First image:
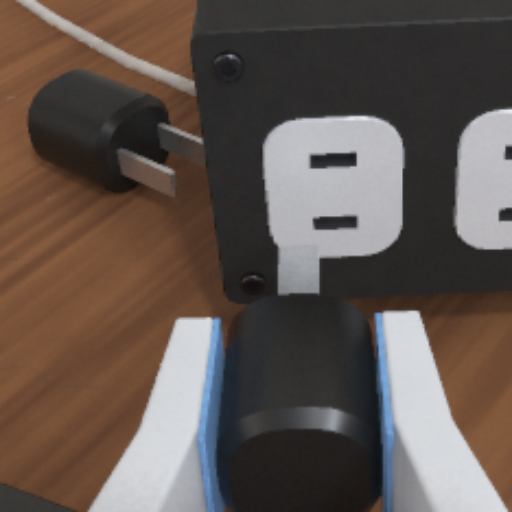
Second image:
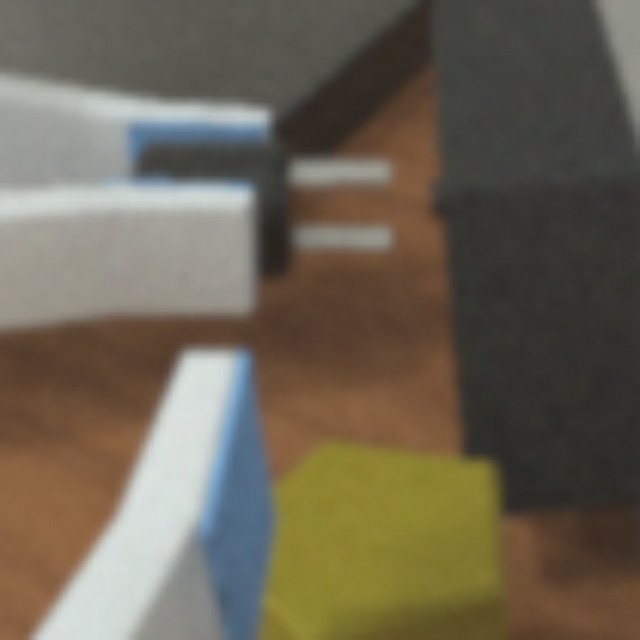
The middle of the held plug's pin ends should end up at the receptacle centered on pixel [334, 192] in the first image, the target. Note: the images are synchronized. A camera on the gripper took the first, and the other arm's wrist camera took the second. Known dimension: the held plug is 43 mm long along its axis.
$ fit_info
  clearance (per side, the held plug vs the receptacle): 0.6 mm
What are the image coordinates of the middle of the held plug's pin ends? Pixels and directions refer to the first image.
(300, 279)
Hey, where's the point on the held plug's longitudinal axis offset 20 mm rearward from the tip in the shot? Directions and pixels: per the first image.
(300, 361)
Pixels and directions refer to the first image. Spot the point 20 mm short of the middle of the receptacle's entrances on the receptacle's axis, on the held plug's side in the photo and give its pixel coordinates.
(338, 271)
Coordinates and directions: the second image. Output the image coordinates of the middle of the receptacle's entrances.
(445, 167)
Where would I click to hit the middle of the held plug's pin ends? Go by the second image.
(390, 207)
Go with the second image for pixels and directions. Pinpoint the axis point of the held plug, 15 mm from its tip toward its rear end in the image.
(302, 208)
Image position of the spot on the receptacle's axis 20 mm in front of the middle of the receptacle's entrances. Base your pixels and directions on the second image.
(323, 176)
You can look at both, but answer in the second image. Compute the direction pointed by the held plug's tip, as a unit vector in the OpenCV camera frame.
[1.00, -0.01, 0.07]
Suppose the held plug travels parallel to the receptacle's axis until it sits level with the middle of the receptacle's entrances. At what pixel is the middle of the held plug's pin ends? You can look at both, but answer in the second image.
(448, 203)
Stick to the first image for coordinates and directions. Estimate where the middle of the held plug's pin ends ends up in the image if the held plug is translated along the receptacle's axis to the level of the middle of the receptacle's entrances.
(300, 241)
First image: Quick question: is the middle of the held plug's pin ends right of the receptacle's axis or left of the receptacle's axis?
left
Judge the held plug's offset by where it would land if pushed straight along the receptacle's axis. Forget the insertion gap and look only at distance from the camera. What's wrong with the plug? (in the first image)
Too far from the camera.
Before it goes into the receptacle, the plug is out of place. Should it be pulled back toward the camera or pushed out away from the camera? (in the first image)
Pulled back
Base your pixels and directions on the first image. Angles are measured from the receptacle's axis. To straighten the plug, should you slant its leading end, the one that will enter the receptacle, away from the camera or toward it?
toward
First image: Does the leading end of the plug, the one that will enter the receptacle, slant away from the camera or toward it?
away
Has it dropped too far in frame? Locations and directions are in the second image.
Yes
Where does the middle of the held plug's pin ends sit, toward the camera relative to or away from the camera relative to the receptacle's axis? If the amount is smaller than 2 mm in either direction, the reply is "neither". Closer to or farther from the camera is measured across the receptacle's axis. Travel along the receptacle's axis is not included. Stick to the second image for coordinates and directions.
away
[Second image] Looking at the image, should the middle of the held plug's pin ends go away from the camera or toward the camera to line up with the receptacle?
toward
